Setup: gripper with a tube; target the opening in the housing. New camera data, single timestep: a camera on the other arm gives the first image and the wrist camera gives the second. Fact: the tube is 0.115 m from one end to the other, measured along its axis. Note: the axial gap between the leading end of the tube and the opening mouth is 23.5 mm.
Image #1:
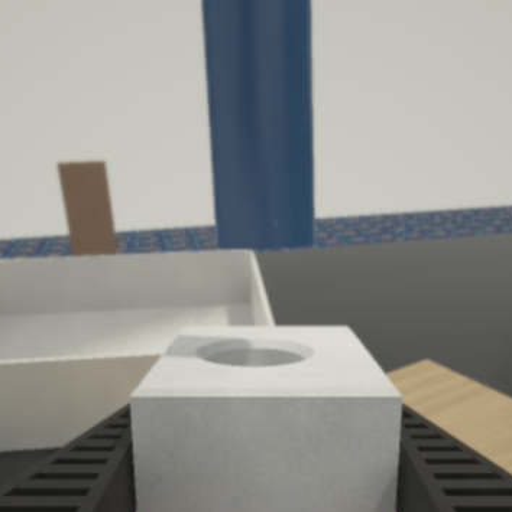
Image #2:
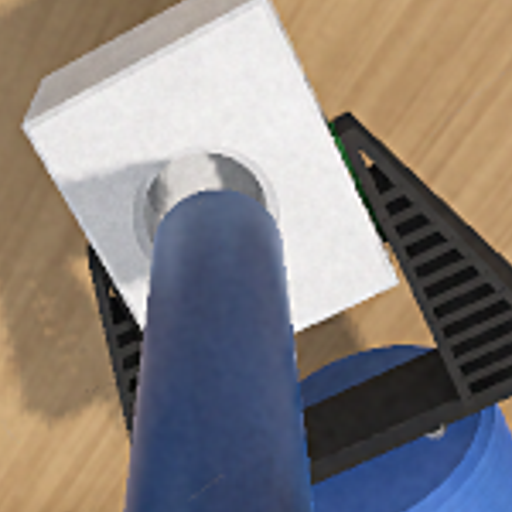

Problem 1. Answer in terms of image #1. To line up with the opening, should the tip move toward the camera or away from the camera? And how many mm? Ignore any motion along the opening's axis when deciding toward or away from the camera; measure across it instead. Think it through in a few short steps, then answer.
Image #1: tip at (265, 245), opening at (254, 351)
Image #2: tip at (218, 252), opening at (205, 217)
Let g be the gap along the axis, d the offset away from image #1's camera, and s the offset to the right in image #1
s ≈ 2.5 mm
In image #1 it looks 23.1 mm out along the axis: 0.97 g + 0.24 d = 23.1
In image #2 it looks 5.6 mm out along the axis: 0.31 g - 0.85 d - 0.42 s = 5.6
Solving: g = 23.6 mm, d = 0.8 mm
Answer: 0.8 mm toward
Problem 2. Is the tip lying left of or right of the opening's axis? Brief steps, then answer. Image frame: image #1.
Tip at (265, 245), opening at (254, 351)
Gap along the axis ≈ 23.5 mm
Pushed straight in, it lands at (265, 350)
Its miss has a component of 10.8 px right
Scale that way ≈ 4.42 px/mm
Offset = 10.8 / 4.42 = 2.4 mm
Answer: right
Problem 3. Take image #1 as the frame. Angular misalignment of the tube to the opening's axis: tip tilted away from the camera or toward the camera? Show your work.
If it were straight, the tube would be seen about 88° from end-on
It's seen about 86° from end-on
Its back end leans 88 - 86 = 2° toward the camera, so its tip points away from the camera
Answer: away
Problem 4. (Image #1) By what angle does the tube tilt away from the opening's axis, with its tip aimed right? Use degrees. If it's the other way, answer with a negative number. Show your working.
Tip at (265, 245)
30 mm back along its center line: (260, 95)
If it were straight, that would be at (265, 96)
The difference has a component of 5.8 px left
At about 4.92 px/mm, that's 5.8 / 4.92 = 1.2 mm
Its back end leans asin(1.2 / 30) = 2° that way, so its tip points right
Answer: 2
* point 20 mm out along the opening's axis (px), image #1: (254, 261)
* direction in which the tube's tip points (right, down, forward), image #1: [0.04, 0.96, 0.26]
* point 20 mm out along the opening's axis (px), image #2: (207, 255)
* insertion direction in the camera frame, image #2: [-0.01, -0.50, 0.87]
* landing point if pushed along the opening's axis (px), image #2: (215, 207)
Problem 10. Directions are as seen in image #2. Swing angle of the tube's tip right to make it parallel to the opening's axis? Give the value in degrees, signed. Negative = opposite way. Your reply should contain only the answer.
-1
